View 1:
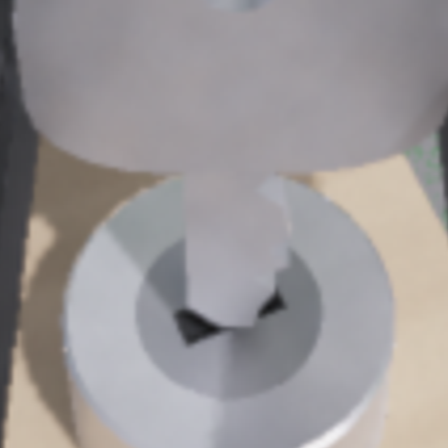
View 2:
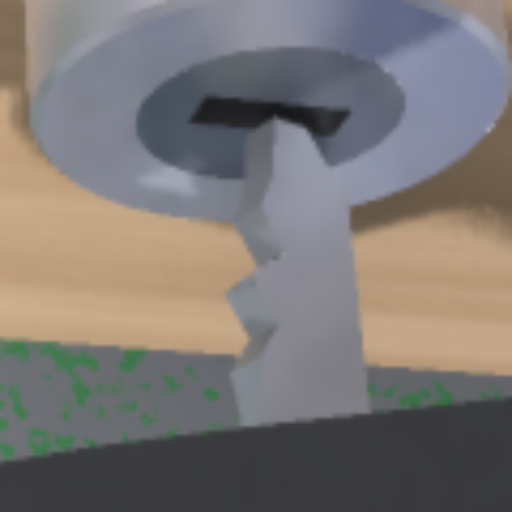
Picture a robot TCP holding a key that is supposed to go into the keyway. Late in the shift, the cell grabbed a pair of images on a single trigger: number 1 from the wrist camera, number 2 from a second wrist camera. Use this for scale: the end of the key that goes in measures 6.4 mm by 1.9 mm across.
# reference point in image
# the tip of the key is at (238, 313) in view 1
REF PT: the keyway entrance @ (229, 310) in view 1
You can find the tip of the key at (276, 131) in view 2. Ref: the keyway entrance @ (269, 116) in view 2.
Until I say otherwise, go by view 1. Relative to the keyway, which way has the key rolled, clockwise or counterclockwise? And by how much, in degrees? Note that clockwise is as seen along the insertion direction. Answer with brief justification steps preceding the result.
Across its leading end, its midline runs from (223, 313) to (253, 313)
Matched to the keyway, that would run from (224, 319) to (252, 308)
So it's rolled about 23° clockwise
Answer: 23° clockwise

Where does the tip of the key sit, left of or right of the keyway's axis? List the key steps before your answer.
Leading end at (238, 313), keyway at (229, 310)
Gap along the axis ≈ 1.4 mm
Pushed straight in, it lands at (238, 323)
Its miss has a component of 9.3 px right
Scale that way ≈ 15.14 px/mm
Offset = 9.3 / 15.14 = 0.6 mm
Answer: right

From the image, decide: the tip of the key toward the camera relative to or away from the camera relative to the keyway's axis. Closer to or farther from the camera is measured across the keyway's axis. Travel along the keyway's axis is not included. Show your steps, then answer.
View 1: leading end at (238, 313), keyway at (229, 310)
View 2: leading end at (276, 131), keyway at (269, 116)
Let g be the gap along the axis, d the offset away from view 1's camera, and s the offset to the right in view 1
s ≈ 0.6 mm
In view 1 it looks -0.2 mm out along the axis: 0.44 g + 0.9 d = -0.2
In view 2 it looks 0.7 mm out along the axis: 0.88 g + 0.34 d - 0.34 s = 0.7
Solving: g = 1.4 mm, d = -0.9 mm
Answer: toward
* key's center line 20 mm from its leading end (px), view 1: (238, 160)
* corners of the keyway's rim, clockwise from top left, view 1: (171, 313), (271, 275), (287, 308), (186, 347)
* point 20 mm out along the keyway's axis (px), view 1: (227, 158)
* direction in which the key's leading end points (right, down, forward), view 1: [0.00, 0.64, 0.77]
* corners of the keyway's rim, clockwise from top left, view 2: (205, 94), (353, 109), (332, 136), (186, 122)
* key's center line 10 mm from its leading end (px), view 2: (294, 331)
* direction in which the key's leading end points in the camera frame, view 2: [-0.03, -0.91, 0.41]
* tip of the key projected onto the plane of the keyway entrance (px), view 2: (273, 104)
